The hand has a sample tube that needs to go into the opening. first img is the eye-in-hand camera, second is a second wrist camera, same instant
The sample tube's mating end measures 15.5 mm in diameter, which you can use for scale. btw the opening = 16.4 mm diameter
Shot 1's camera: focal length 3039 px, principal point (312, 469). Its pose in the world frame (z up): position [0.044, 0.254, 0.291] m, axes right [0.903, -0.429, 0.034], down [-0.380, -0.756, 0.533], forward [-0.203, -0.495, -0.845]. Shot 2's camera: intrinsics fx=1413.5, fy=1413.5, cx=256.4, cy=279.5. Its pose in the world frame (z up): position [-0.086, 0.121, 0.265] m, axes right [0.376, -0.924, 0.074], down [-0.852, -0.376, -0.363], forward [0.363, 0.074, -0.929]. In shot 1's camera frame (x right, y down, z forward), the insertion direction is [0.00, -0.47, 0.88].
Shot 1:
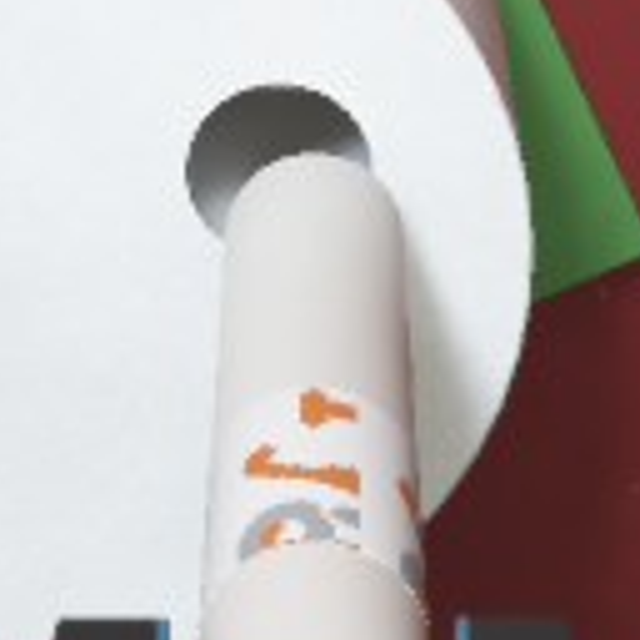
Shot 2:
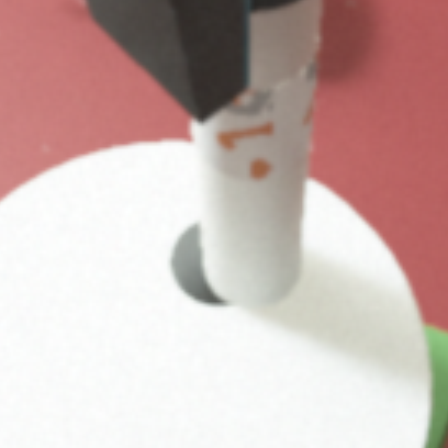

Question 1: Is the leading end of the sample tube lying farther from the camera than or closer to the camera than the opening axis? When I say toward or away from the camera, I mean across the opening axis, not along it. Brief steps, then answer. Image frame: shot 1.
Shot 1: tip at (314, 232), opening at (279, 172)
Shot 2: tip at (253, 266), opening at (219, 260)
Let g be the gap along the axis, d the offset away from shot 1's camera, and s the offset to the right in shot 1
s ≈ 3.1 mm
In shot 1 it looks 5.1 mm out along the axis: 0.38 g + 0.92 d - 0.01 s = 5.1
In shot 2 it looks -1.2 mm out along the axis: 0.41 g - 0.72 d + 0.56 s = -1.2
Solving: g = 1.5 mm, d = 4.9 mm
=> farther
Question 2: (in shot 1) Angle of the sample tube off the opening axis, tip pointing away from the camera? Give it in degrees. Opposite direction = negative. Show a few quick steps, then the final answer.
If it were straight, the sample tube would be seen about 24° from end-on
It's seen about 24° from end-on
Its back end leans 24 - 24 = 0°
=> 0
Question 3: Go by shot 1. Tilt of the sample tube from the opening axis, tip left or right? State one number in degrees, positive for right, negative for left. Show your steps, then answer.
Tip at (314, 232)
50 mm back along its center line: (313, 513)
If it were straight, that would be at (314, 512)
The difference has a component of 1.2 px left
At about 13.75 px/mm, that's 1.2 / 13.75 = 0.1 mm
Its back end leans asin(0.1 / 50) = 0° that way
=> 0
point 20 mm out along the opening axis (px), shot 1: (277, 268)
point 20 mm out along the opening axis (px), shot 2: (215, 206)
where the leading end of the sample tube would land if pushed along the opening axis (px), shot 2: (253, 269)
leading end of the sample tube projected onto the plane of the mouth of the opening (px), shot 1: (314, 225)
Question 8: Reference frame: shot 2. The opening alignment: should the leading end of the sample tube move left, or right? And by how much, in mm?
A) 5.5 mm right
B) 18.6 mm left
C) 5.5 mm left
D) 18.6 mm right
C
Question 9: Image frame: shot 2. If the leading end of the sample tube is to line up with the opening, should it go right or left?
left
